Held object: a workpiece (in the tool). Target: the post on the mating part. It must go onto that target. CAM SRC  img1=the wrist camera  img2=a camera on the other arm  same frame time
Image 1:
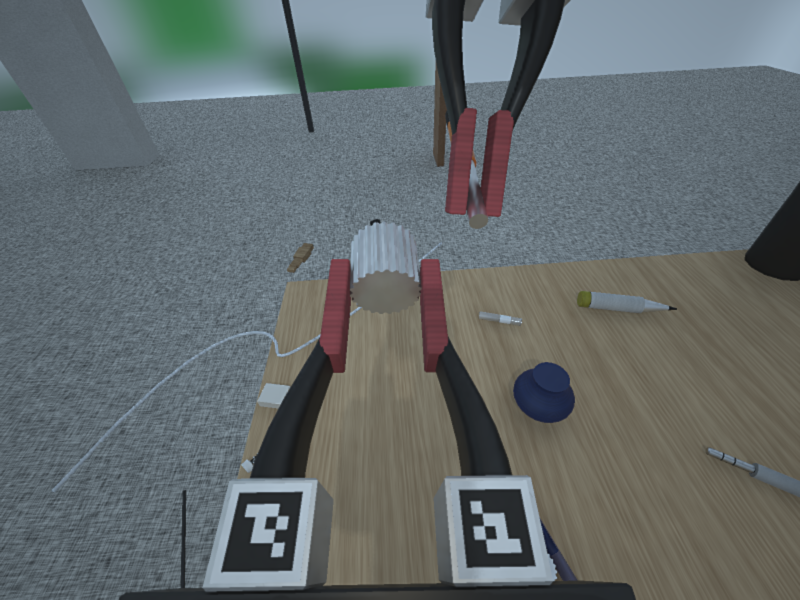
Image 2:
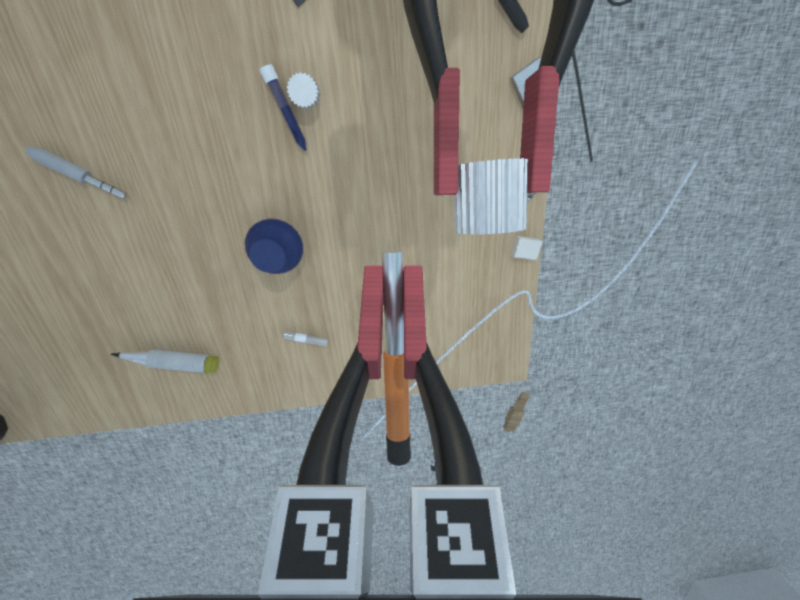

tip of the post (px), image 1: x=478, y=221
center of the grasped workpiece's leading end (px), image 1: x=383, y=246
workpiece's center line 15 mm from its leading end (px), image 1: x=385, y=279
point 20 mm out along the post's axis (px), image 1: x=488, y=263
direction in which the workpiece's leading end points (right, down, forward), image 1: [-0.06, -0.80, 0.60]
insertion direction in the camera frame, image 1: [-0.01, -0.80, 0.61]
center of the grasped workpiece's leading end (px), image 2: x=489, y=230
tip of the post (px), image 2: x=392, y=251
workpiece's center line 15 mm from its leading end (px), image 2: x=489, y=183
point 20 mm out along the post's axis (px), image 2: x=389, y=184
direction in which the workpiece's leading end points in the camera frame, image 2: [0.07, 0.96, 0.27]
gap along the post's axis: 4.9 mm
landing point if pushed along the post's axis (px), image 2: x=489, y=244
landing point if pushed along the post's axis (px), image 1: x=383, y=237

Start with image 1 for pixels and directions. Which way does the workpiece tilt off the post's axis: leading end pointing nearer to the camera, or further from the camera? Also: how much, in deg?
nearer, 0.8°

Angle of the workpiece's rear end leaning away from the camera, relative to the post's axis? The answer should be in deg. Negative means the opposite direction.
0.8

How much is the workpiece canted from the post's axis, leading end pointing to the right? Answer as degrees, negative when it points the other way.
-2.6

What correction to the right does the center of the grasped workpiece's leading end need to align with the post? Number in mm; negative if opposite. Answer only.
33.7

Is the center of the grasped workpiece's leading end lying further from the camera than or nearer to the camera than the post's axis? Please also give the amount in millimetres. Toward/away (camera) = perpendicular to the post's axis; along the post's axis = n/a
further, 2.2 mm

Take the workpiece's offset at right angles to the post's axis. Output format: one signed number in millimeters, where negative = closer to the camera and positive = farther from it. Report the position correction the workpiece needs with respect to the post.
-2.2

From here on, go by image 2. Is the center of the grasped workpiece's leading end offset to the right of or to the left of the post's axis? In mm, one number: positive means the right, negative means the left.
31.3

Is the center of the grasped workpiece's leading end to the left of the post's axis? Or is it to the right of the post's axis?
right

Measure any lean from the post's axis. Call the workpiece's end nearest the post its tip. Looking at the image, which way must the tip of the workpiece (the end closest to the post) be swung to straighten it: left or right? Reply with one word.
left

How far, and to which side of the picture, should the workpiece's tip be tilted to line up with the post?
2.8° to the left
